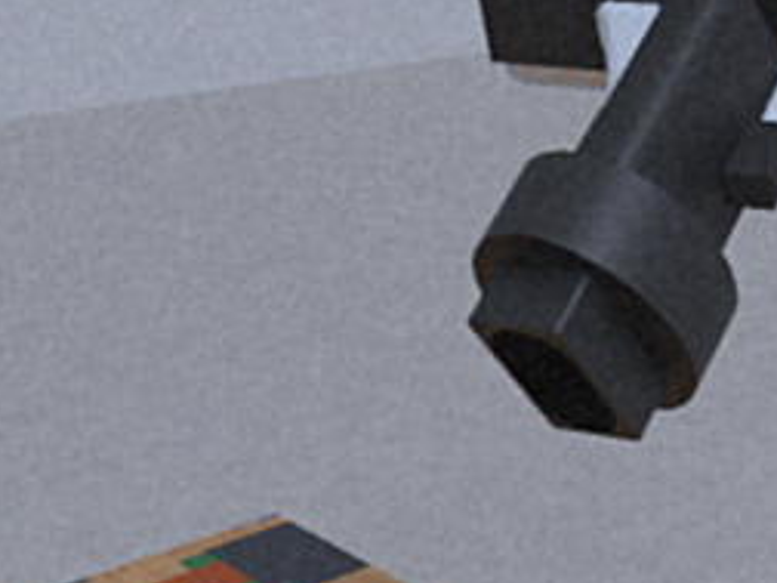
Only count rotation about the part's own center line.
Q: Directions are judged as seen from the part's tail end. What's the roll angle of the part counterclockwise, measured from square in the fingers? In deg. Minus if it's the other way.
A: -16

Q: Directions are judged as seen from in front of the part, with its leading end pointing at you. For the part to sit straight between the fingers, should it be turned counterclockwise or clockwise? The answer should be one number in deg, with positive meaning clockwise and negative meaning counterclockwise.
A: 16

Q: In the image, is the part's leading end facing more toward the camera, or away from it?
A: toward

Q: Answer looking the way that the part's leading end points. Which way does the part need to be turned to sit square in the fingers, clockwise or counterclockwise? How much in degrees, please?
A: 16 degrees counterclockwise

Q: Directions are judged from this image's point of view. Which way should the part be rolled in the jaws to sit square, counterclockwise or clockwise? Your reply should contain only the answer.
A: clockwise
